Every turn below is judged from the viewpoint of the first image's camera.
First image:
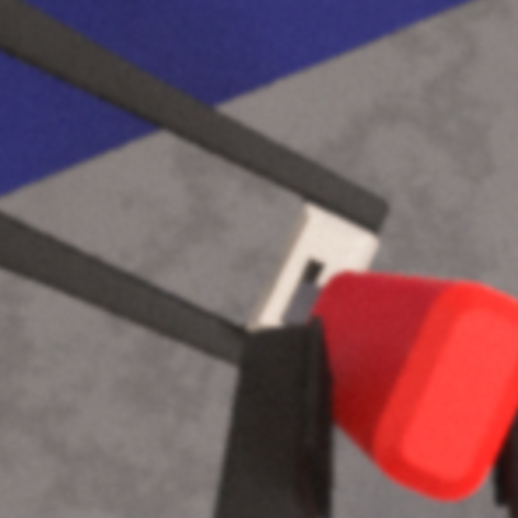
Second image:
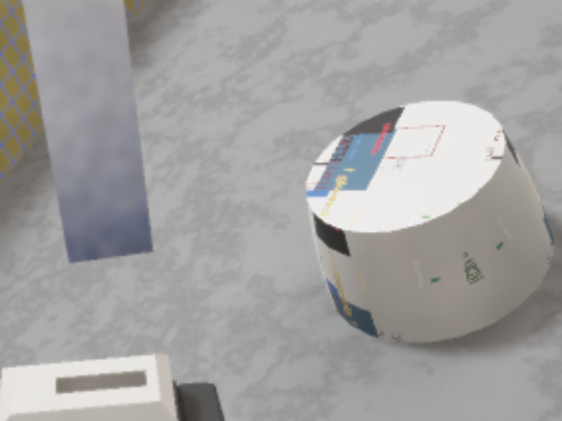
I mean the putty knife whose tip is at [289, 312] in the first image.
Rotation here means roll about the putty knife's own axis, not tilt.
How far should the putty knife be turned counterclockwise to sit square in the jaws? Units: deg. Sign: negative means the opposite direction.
30
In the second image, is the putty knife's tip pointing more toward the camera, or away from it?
away
